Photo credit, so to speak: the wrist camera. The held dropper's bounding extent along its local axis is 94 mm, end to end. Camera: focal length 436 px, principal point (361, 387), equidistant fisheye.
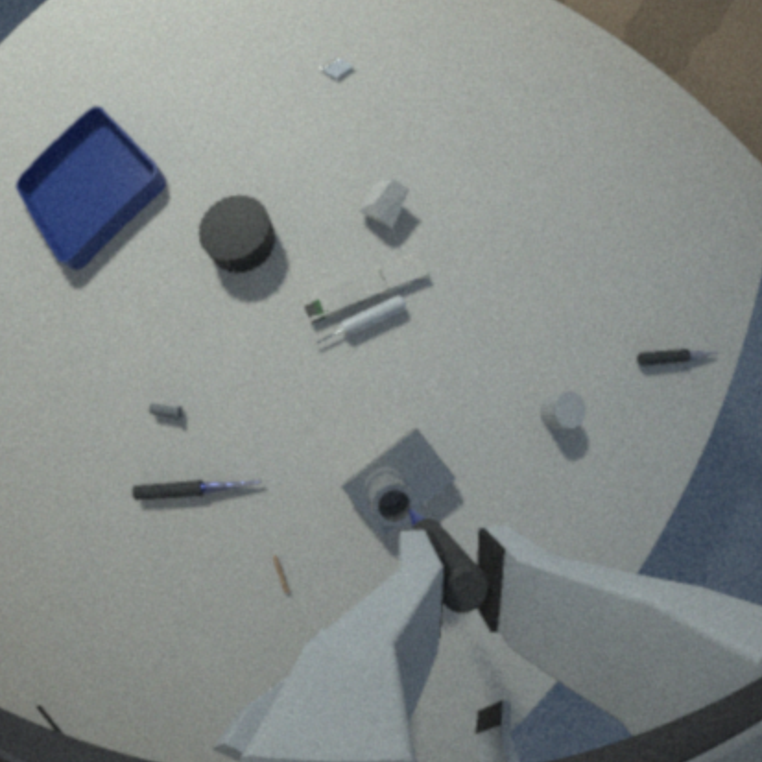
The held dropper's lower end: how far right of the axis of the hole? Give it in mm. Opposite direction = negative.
5.2

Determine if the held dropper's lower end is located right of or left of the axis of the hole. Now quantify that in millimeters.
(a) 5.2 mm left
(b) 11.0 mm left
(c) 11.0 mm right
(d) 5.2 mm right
d

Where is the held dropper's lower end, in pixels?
(410, 510)

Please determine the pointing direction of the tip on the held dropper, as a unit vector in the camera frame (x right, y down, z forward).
[-0.01, 0.10, 1.00]

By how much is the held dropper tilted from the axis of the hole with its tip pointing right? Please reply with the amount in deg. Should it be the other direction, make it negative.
0

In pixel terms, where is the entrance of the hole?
(394, 505)

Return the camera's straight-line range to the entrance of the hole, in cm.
20.2 cm

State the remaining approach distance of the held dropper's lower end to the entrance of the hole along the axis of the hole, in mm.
Can't tell exactly from nearly end-on: roughly 15 to 37 mm. A side view would help.

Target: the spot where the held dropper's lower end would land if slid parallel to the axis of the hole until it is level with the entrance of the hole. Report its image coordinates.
(405, 503)

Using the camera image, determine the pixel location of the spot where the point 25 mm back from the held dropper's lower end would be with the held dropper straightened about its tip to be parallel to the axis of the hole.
(419, 523)

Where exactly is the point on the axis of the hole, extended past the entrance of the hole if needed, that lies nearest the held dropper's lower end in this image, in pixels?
(398, 513)
